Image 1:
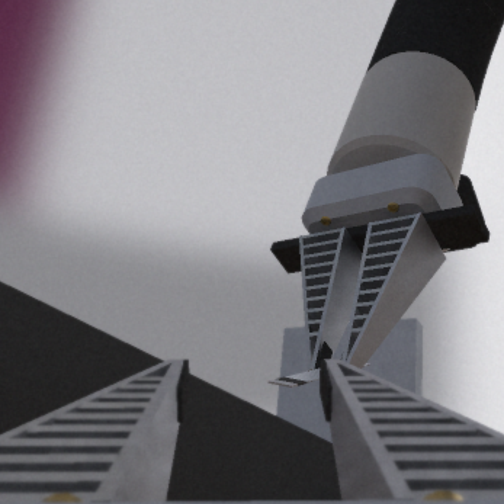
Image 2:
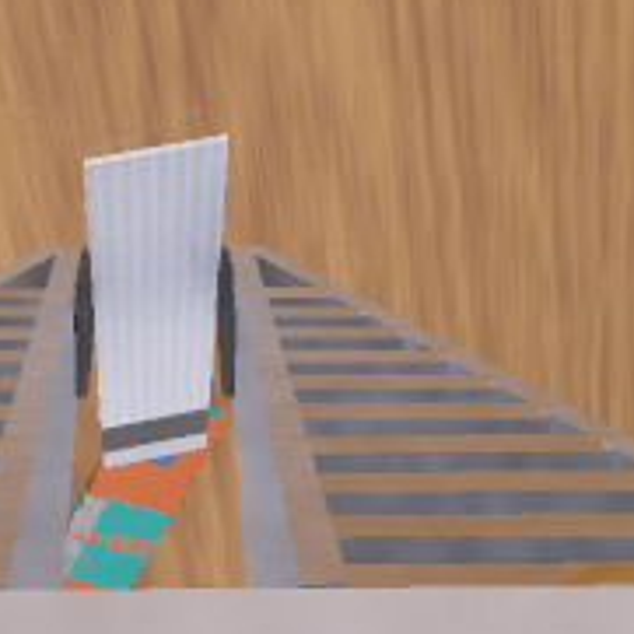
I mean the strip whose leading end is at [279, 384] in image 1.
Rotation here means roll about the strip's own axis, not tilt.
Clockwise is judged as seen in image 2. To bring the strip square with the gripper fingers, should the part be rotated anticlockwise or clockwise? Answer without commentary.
Clockwise
